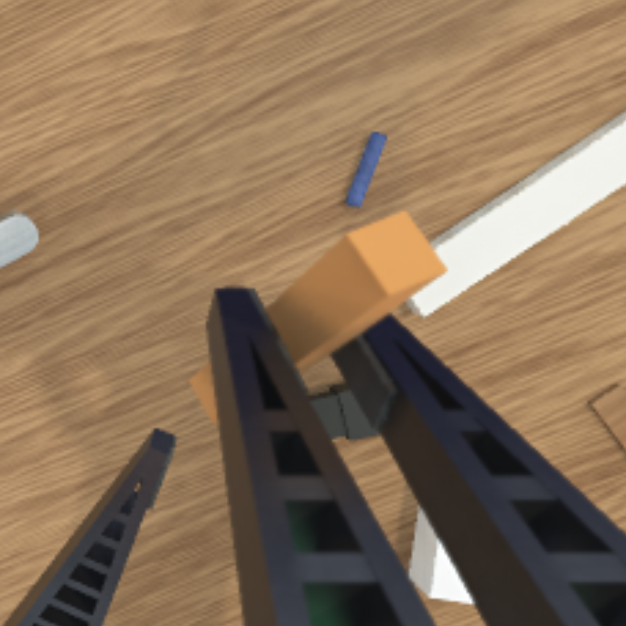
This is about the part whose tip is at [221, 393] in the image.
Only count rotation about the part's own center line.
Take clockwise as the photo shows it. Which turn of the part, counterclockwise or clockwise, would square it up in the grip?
clockwise
